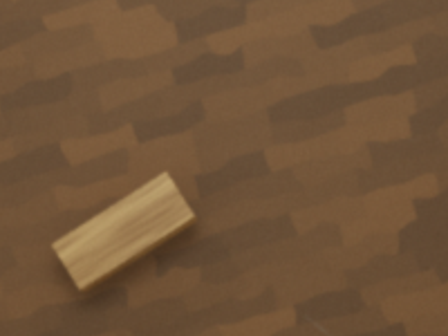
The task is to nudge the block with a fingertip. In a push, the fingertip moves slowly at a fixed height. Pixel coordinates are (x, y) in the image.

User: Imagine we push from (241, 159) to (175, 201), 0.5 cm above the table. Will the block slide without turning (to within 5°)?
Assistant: Yes.
